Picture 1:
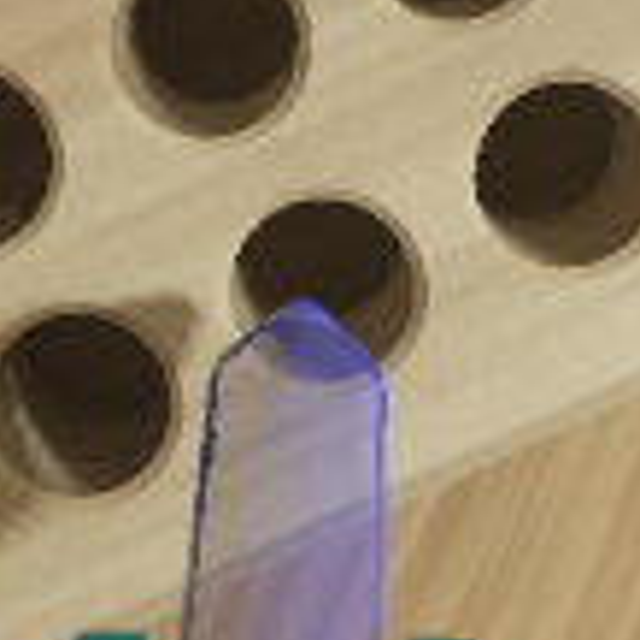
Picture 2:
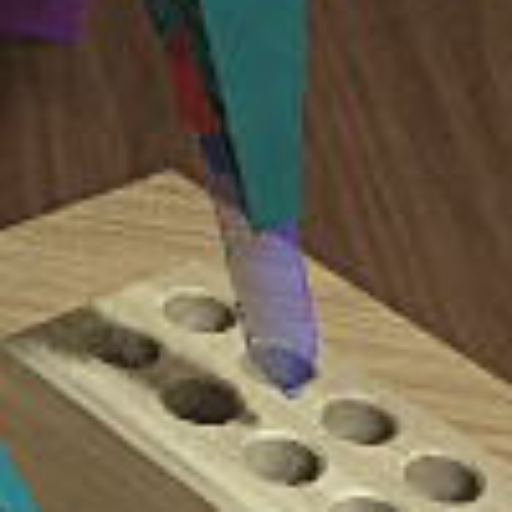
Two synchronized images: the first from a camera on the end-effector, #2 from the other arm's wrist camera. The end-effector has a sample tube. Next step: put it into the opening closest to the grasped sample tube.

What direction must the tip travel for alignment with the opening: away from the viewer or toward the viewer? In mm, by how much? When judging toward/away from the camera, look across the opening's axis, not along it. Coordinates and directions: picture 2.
toward, 1.1 mm
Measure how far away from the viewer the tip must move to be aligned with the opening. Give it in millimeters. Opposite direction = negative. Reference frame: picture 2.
-1.1
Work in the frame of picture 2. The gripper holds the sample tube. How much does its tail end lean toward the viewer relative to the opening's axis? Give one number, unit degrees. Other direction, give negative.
9
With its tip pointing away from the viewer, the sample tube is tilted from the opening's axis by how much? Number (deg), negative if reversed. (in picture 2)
9
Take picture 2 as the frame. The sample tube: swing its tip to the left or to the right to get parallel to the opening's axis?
left
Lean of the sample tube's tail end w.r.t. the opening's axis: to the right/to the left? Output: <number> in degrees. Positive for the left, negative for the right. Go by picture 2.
19
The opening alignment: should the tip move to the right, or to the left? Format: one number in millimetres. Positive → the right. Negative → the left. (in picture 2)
0.6
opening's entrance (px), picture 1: [322, 292]
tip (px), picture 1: [302, 317]
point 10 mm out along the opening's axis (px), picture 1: [323, 316]
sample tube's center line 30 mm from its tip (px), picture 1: [283, 611]
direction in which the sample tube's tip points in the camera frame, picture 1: [0.00, -0.50, 0.87]
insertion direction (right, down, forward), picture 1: [-0.04, -0.15, 0.99]
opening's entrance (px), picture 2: [283, 456]
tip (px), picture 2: [294, 394]
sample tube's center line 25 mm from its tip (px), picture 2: [265, 263]
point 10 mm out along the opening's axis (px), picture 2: [295, 403]
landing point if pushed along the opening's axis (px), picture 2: [280, 451]
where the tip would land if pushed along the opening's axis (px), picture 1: [302, 291]
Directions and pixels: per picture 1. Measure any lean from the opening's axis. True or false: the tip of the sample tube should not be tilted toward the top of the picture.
True
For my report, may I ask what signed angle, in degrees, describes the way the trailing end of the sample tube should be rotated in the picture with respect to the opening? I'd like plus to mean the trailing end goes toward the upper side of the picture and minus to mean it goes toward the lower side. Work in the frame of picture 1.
+21°
